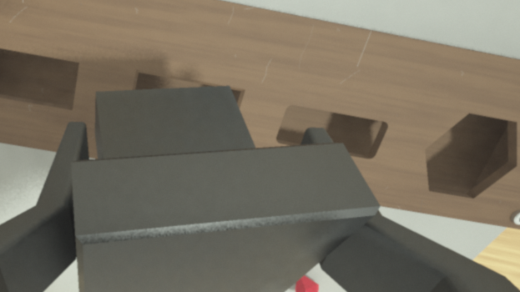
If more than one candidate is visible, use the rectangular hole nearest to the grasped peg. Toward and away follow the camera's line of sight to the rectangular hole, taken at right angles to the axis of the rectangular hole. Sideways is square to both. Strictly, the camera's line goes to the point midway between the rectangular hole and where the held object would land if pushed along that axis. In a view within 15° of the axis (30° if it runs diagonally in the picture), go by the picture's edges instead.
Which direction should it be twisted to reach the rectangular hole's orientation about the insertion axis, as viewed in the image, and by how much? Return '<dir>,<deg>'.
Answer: clockwise,8

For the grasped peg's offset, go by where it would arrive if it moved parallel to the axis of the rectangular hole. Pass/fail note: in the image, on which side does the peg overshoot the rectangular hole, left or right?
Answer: Left

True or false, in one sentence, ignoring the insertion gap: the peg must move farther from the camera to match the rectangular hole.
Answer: True, it must move farther from the camera.

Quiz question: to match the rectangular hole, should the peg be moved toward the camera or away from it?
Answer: Away from it

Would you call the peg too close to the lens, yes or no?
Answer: Yes

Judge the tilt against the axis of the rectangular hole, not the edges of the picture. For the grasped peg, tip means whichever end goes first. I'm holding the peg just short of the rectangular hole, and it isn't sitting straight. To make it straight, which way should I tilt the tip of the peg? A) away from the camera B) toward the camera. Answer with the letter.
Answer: A
